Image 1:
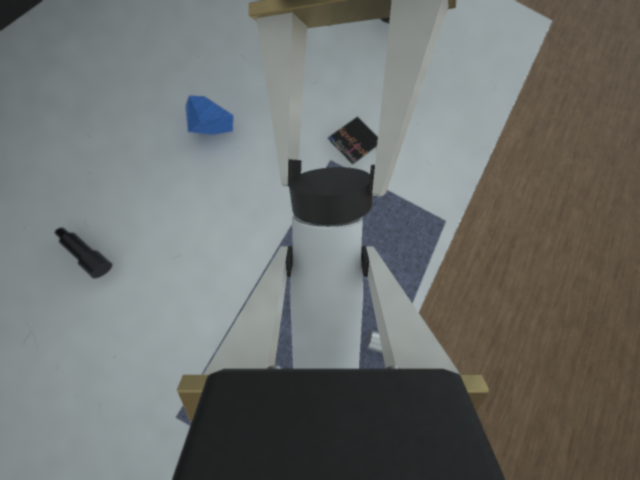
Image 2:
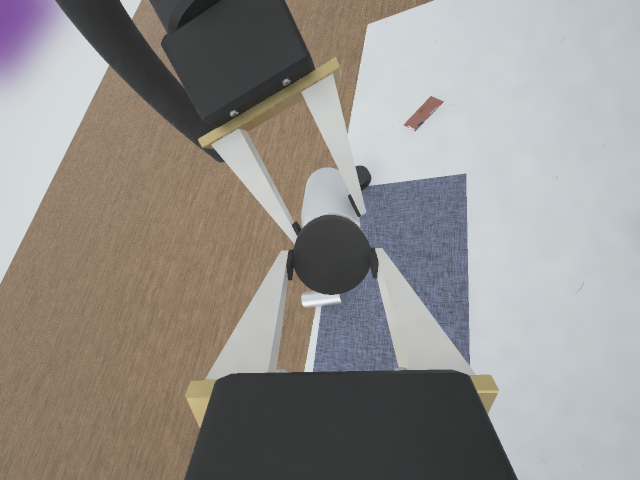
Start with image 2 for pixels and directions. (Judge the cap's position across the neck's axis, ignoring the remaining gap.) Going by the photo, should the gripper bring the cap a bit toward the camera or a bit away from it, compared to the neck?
A bit toward the camera, 3.2 mm.
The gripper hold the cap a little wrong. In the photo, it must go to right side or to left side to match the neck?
Right side
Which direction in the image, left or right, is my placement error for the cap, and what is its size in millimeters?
Left, 1.5 mm
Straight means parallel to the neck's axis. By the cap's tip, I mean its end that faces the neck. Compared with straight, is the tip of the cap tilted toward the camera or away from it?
The tip is tilted 10° away from the camera.
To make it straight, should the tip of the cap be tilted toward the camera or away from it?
The tip should be tilted 10° toward the camera.
